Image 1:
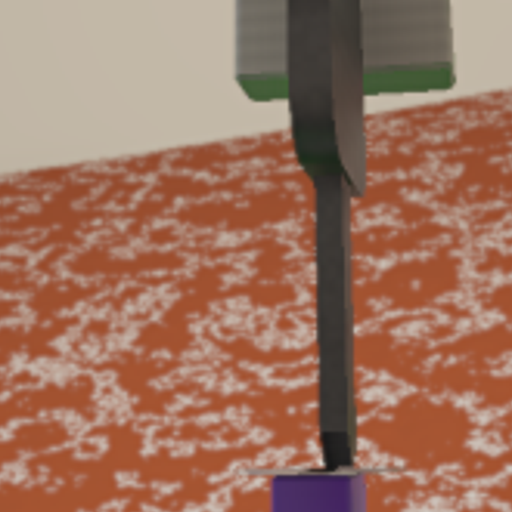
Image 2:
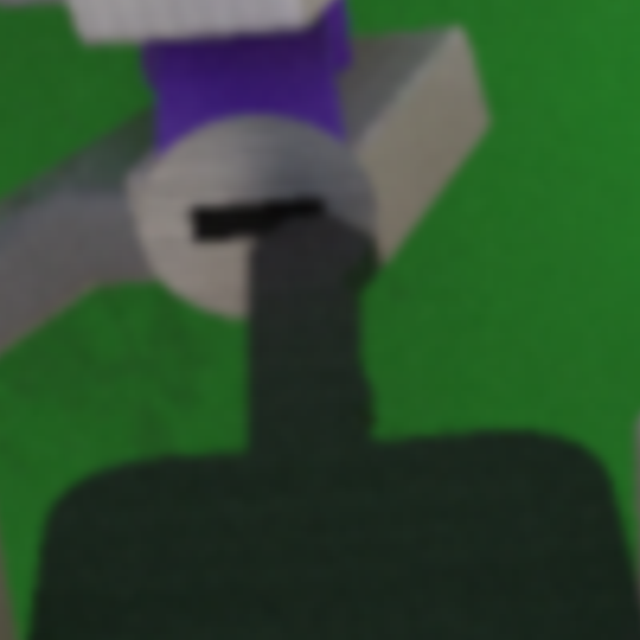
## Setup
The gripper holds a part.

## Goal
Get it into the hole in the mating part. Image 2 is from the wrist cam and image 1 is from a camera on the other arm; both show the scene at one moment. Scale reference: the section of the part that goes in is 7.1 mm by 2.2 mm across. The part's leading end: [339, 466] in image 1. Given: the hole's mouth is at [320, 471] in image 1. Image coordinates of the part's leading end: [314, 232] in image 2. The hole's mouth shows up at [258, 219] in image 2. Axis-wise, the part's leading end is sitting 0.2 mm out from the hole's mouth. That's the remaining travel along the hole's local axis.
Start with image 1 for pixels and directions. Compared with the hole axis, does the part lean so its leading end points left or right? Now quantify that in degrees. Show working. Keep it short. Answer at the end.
Leading end at [339, 466]
30 mm back along its center line: [331, 101]
If it were straight, that would be at [332, 104]
The difference has a component of 1.1 px left
At about 12.04 px/mm, that's 1.1 / 12.04 = 0.1 mm
Its back end leans asin(0.1 / 30) = 0° that way
=> 0°
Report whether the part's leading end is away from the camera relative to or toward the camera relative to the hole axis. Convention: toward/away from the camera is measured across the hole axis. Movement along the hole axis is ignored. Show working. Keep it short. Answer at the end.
Image 1: leading end at [339, 466], hole at [320, 471]
Image 2: leading end at [314, 232], hole at [258, 219]
Let g be the gap along the axis, d the offset away from image 1's camera, and s the offset to the right in image 1
s ≈ 1.5 mm
In image 1 it looks 0.3 mm out along the axis: 1.0 g + 0.05 d = 0.3
In image 2 it looks 3.0 mm across the axis (right is positive): 0.99 d + 0.15 s = 3.0
Solving: g = 0.2 mm, d = 2.8 mm
=> away
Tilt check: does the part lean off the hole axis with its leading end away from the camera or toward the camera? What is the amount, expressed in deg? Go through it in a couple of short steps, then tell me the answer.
If it were straight, the part would be seen about 88° from end-on
It's seen about 86° from end-on
Its back end leans 88 - 86 = 2° toward the camera, so its leading end points away from the camera
=> away, 2°
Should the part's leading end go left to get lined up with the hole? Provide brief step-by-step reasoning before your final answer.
Leading end at [339, 466], hole at [320, 471]
Gap along the axis ≈ 0.2 mm
Pushed straight in, it lands at [339, 469]
Its miss has a component of 19.4 px right
Scale that way ≈ 13.14 px/mm
Offset = 19.4 / 13.14 = 1.5 mm
=> yes
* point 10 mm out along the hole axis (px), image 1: [318, 343]
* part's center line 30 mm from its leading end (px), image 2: [331, 560]
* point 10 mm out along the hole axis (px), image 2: [265, 311]
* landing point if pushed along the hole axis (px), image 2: [314, 230]
